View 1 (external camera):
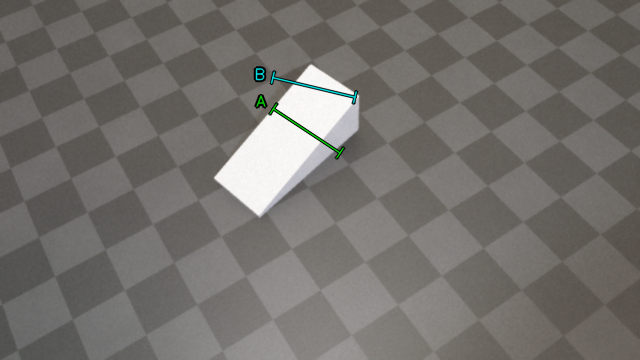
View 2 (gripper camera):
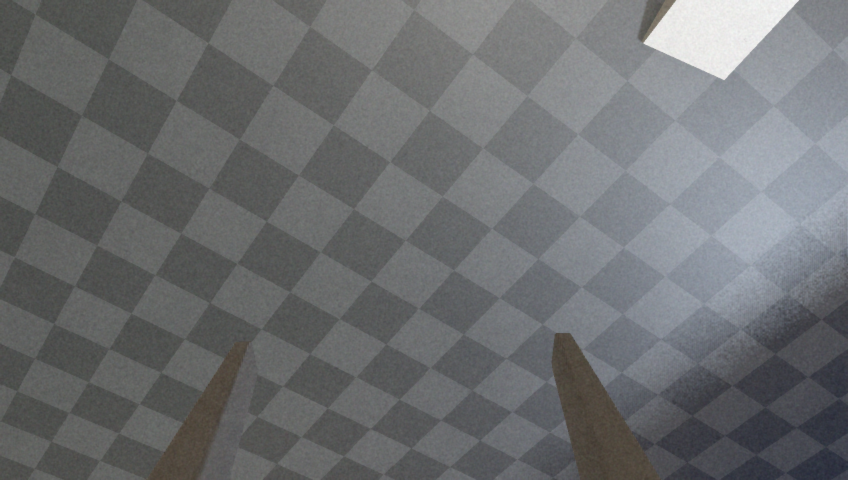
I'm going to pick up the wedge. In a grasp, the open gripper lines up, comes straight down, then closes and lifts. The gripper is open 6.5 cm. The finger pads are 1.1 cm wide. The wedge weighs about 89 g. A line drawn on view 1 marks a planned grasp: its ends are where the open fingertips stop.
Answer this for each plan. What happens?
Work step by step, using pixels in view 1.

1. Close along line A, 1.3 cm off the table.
Open fingertips: (273, 108) and (340, 152)
Way in: clear.
The fingers overlap it by 1.6 cm from their tips.
Width at the pads: 4.6 cm
Once gripped, the pads press on it head-on.
Weight: about 89 g
Center of mass: (301, 131), 0.3 cm horizontally from the middle of where it's gripped
The pads can hold that.
Answer: It's held firmly, and lifts cleanly.
